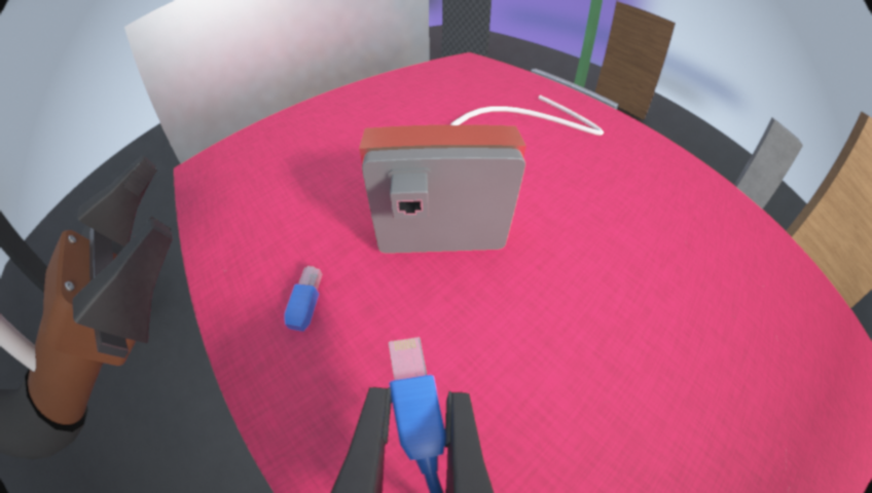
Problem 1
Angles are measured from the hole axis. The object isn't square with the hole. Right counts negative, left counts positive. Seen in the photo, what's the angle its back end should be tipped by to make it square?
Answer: 9°
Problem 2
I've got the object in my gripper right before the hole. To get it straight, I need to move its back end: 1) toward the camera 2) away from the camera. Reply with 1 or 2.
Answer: 1
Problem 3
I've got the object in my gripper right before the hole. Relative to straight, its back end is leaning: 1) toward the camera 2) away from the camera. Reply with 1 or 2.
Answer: 2
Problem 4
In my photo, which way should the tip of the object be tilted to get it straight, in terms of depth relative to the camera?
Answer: Away from the camera
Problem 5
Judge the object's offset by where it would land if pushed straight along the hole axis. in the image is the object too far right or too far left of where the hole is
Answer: too far left
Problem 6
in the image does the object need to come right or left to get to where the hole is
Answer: right
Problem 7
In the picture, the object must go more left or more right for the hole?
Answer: More right
